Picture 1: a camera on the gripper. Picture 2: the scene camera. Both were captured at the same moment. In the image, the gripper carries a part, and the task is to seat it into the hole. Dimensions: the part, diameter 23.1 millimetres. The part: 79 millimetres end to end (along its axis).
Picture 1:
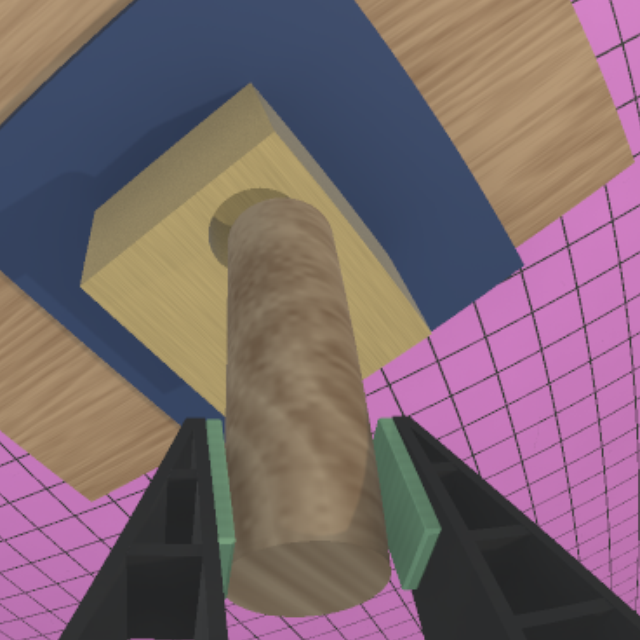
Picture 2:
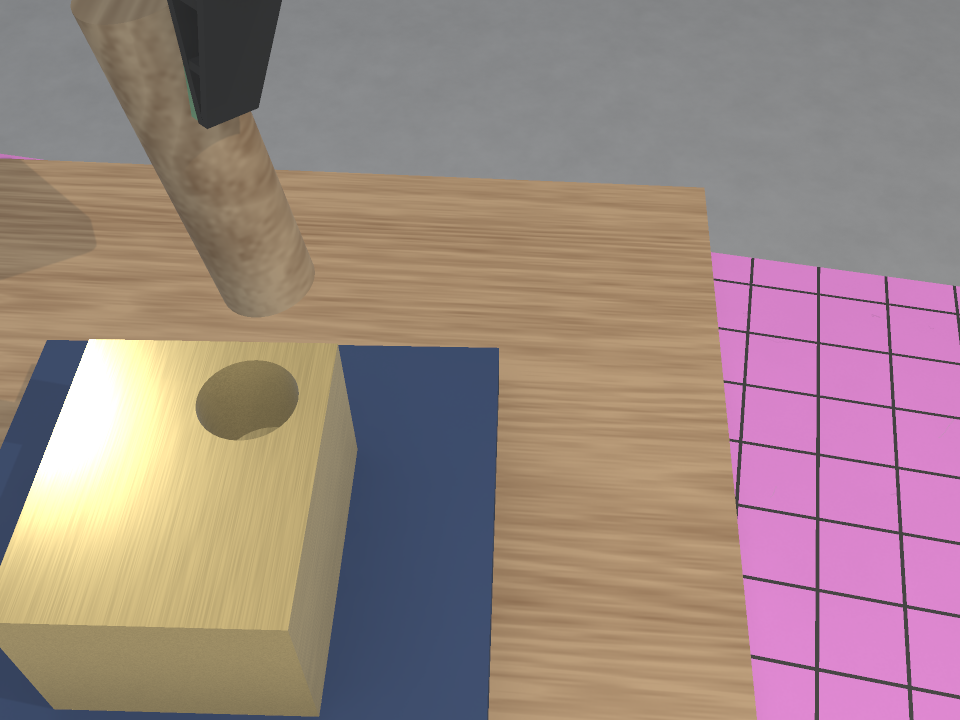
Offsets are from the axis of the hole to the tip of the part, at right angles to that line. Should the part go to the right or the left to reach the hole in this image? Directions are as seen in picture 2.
The left
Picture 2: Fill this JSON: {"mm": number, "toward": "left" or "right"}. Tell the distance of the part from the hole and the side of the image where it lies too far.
{"mm": 13, "toward": "right"}
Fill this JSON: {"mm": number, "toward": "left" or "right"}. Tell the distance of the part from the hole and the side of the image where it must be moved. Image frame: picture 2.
{"mm": 13, "toward": "left"}
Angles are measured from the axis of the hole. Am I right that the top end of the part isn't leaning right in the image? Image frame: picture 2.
Yes
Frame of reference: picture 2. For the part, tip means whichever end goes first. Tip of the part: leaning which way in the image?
Right
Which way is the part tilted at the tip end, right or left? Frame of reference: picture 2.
Right
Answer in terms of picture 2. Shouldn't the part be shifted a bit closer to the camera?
Yes
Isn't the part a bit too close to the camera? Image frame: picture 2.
No
